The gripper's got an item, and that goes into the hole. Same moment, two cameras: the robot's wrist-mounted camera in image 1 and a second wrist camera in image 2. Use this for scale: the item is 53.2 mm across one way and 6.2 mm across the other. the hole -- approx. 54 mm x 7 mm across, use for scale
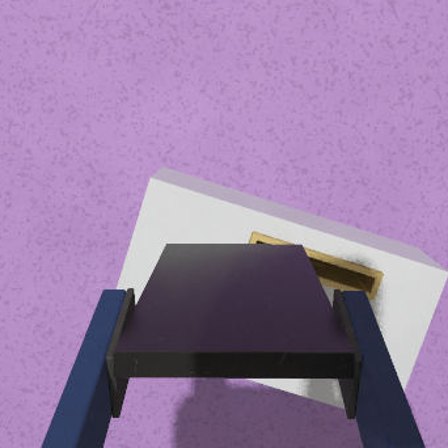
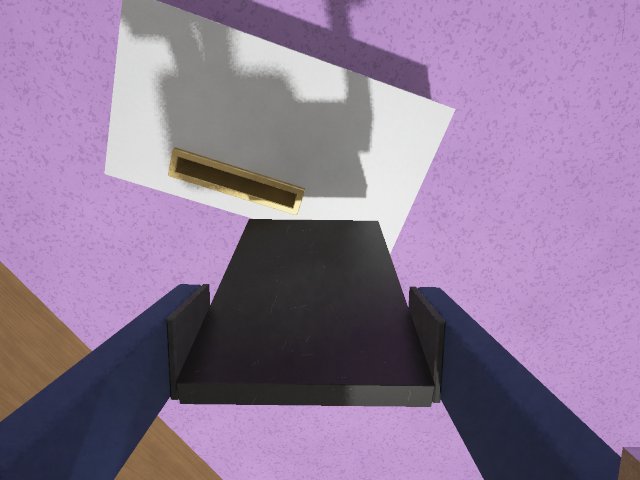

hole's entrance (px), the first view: (314, 267)
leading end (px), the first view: (234, 251)
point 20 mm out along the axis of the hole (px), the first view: (321, 282)
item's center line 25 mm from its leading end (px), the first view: (234, 271)
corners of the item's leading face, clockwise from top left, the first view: (166, 243), (301, 243), (301, 259), (166, 258)
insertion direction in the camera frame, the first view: [0.01, -0.11, 0.99]
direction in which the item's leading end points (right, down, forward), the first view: [0.01, -0.11, 0.99]
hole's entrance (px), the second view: (236, 183)
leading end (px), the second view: (313, 226)
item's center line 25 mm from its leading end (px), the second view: (312, 253)
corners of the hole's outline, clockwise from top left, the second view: (177, 157), (297, 194), (292, 208), (175, 172)
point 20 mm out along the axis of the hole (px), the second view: (227, 197)
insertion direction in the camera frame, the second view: [0.00, -0.42, 0.91]
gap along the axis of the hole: 19.2 mm
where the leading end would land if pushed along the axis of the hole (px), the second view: (314, 210)
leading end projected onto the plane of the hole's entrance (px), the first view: (234, 238)
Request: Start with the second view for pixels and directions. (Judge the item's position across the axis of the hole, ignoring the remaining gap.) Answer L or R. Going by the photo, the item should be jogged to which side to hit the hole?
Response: L
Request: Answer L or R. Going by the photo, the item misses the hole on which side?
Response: R
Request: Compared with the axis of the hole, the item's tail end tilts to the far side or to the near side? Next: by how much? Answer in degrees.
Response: 0°
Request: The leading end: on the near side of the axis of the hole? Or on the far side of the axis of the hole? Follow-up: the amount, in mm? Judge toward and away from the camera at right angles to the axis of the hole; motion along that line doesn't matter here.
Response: 0.4 mm to the far side
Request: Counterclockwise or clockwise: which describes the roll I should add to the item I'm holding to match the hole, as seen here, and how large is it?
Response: Clockwise, 18°.
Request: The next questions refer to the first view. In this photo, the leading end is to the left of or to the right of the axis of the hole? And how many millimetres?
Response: 30.2 mm left
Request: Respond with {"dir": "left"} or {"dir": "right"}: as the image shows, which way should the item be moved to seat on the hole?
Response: {"dir": "right"}
